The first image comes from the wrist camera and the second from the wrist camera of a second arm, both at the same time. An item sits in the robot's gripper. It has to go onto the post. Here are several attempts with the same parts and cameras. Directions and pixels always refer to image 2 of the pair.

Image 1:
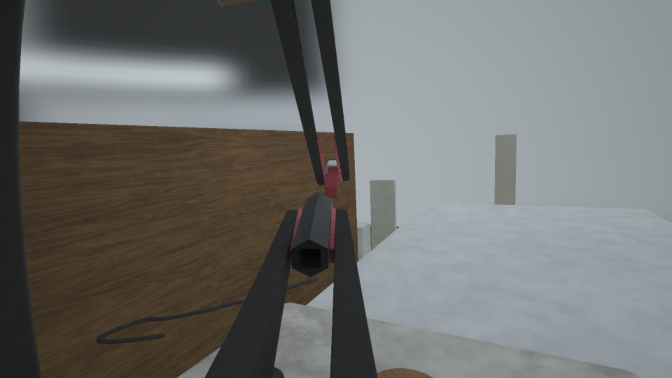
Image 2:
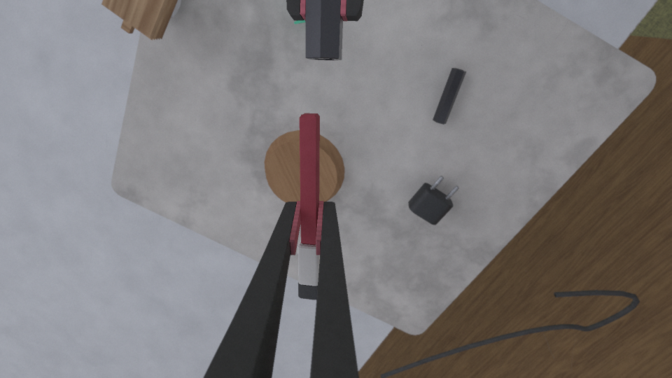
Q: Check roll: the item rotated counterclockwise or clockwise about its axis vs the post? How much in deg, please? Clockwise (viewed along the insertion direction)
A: 0 degrees

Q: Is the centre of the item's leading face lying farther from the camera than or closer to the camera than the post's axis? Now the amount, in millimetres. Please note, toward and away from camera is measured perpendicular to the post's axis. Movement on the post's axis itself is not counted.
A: farther, 0.2 mm

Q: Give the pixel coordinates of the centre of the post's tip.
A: (309, 114)

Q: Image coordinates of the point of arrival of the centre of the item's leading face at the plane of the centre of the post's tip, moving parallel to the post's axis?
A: (323, 114)

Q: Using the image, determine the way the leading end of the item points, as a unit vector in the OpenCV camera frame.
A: [-0.03, 0.96, 0.29]

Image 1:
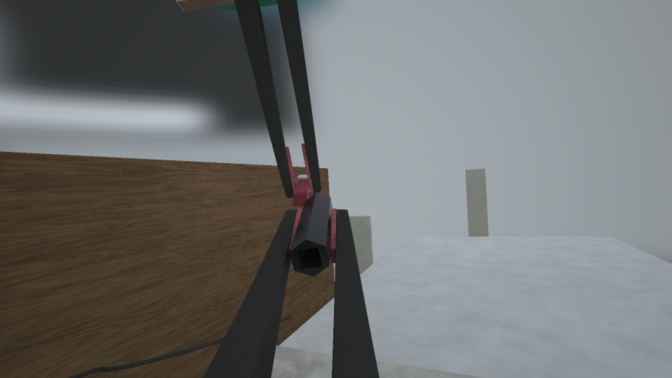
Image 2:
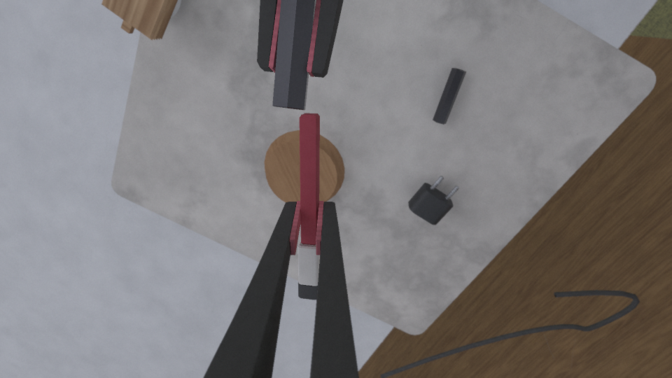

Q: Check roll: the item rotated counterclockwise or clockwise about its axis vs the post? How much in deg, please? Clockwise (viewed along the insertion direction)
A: counterclockwise, 9 degrees

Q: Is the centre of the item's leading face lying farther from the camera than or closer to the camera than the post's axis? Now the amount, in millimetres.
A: farther, 5.0 mm

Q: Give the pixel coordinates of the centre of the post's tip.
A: (309, 114)

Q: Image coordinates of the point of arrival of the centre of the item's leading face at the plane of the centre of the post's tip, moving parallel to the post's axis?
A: (289, 112)

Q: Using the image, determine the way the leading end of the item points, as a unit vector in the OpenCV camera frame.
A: [-0.12, 0.97, 0.20]

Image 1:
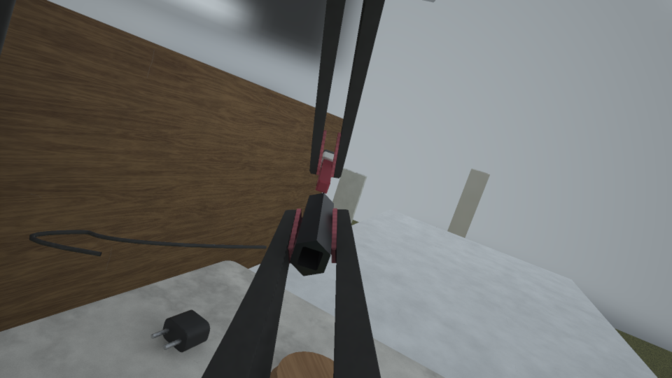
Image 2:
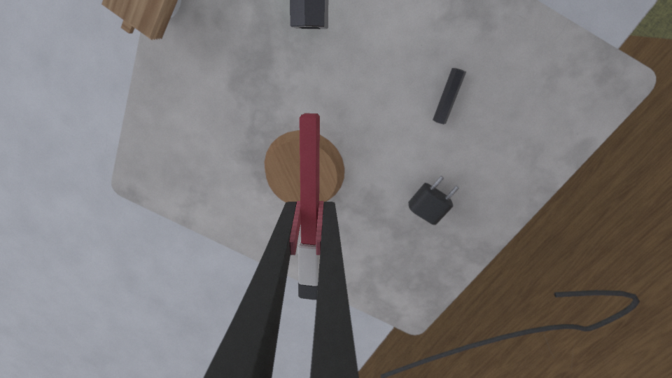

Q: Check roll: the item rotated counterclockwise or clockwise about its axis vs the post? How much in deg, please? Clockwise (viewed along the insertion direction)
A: 0 degrees

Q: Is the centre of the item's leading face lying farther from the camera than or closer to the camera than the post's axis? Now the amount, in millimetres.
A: farther, 0.1 mm

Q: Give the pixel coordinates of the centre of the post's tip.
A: (309, 114)

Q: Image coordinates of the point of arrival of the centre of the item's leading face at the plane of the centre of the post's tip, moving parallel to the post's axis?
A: (309, 114)

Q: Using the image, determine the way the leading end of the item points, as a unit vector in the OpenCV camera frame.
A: [-0.02, 0.94, 0.34]
